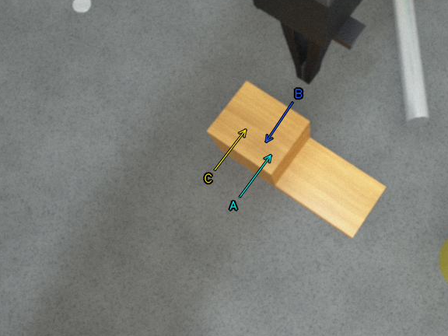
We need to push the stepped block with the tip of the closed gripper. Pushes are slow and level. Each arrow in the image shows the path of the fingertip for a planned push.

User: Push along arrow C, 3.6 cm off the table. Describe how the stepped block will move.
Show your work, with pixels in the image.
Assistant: The push goes from (214, 170) to (245, 130).
In the image, it goes mostly up.
The center of mass is at (277, 148). Projected to the push's height, it's at (276, 142).
The push's line passes left of the center of mass.
Pushing up, left of the center of mass, turns it clockwise.
Answer: It slides, and turns clockwise by about 20° (seen from above).
